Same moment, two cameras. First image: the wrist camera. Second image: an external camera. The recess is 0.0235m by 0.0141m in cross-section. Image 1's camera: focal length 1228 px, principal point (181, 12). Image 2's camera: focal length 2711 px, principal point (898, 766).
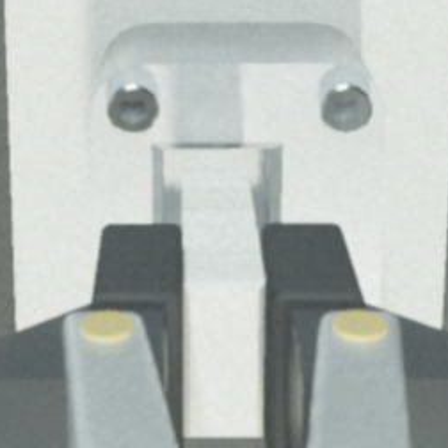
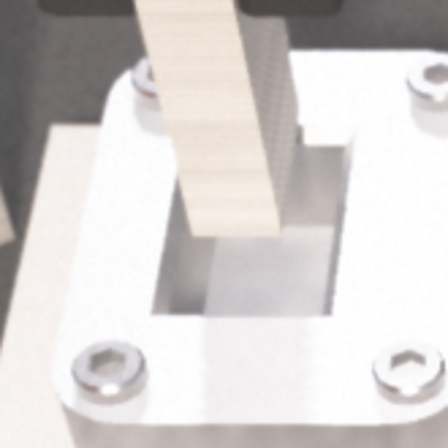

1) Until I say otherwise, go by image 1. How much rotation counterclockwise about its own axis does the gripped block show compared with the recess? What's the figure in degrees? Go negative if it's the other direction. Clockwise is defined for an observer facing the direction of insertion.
0.0
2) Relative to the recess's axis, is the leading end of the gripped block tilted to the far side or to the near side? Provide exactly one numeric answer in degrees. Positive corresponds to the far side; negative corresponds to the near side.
-0.2
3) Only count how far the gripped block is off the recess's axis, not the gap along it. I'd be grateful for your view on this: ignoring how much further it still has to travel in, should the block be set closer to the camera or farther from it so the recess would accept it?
farther
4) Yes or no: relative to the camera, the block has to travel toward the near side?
No
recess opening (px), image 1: (216, 237)
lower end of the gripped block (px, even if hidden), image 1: (213, 229)
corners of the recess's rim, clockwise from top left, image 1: (162, 152), (272, 152), (269, 319), (162, 319)
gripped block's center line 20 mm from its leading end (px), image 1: (219, 303)
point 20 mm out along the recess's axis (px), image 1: (222, 310)
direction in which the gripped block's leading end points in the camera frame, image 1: [-0.01, -0.24, 0.97]
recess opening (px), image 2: (256, 217)
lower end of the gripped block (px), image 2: (249, 175)
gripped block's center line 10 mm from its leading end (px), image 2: (231, 92)
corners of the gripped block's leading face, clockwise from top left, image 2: (222, 116), (294, 117), (276, 236), (201, 235)
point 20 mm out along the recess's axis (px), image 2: (219, 49)
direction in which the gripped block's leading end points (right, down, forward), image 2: [-0.03, 0.58, 0.82]
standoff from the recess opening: 3.0 mm
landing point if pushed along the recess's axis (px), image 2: (254, 199)
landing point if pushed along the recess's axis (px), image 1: (213, 220)
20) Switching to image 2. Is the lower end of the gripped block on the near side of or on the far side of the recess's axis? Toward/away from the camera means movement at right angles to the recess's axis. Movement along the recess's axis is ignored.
far side
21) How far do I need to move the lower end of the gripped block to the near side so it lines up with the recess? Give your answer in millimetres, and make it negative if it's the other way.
+2.5
